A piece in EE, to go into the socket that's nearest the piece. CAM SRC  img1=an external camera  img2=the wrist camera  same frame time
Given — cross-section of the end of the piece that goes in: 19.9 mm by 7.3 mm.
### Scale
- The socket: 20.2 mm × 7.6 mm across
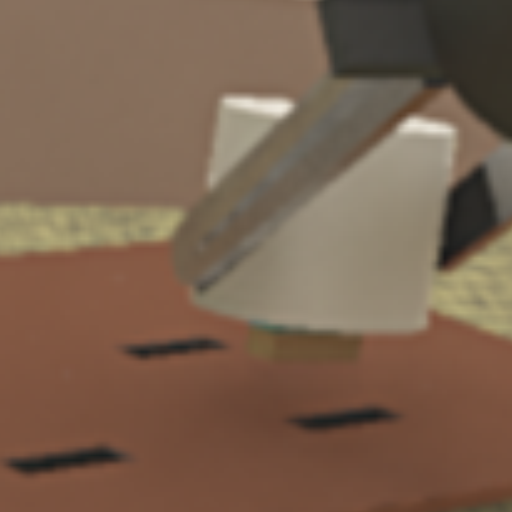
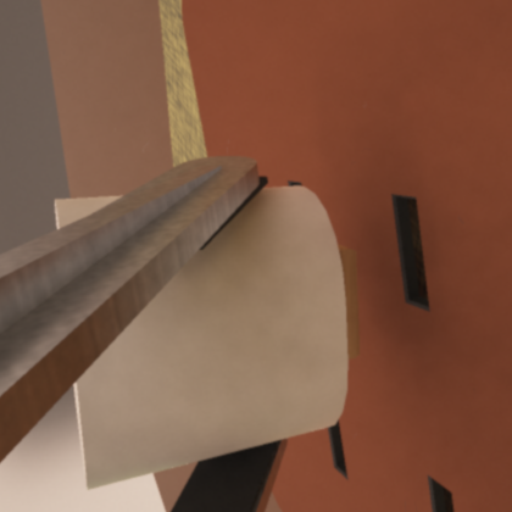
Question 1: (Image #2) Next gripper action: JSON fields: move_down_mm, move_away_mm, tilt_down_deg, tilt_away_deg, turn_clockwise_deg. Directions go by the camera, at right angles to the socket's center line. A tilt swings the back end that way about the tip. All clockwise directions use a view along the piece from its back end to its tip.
{"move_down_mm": -5.3, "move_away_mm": -6.8, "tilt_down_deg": 7, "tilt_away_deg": -2, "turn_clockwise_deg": 0}

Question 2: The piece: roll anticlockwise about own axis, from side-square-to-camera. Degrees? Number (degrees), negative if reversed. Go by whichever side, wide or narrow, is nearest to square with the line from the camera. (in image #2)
-15.6

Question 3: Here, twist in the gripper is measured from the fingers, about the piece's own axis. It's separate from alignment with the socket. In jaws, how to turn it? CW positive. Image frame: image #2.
+10.0°

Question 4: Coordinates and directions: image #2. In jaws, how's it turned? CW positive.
-10.0°
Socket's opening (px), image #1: (345, 418)
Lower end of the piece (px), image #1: (302, 357)
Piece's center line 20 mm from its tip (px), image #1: (319, 248)
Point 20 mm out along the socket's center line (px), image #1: (356, 311)
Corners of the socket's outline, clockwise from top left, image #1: (286, 419), (375, 406), (402, 417), (313, 430)
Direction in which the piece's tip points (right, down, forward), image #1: [-0.15, 0.99, 0.00]
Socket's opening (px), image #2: (410, 252)
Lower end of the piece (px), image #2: (350, 299)
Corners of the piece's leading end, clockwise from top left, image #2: (341, 245), (356, 251), (359, 354), (344, 343)
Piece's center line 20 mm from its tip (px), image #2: (238, 316)
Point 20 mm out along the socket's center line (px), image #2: (309, 279)
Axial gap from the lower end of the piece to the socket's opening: 10.9 mm
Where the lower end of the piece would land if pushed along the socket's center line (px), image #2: (401, 284)
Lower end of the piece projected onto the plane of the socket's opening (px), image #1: (296, 415)

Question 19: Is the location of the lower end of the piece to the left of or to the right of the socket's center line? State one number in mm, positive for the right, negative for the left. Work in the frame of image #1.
-8.6

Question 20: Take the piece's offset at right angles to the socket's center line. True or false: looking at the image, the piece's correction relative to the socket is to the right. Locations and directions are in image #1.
True

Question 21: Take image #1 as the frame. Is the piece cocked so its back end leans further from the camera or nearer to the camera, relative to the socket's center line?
Further
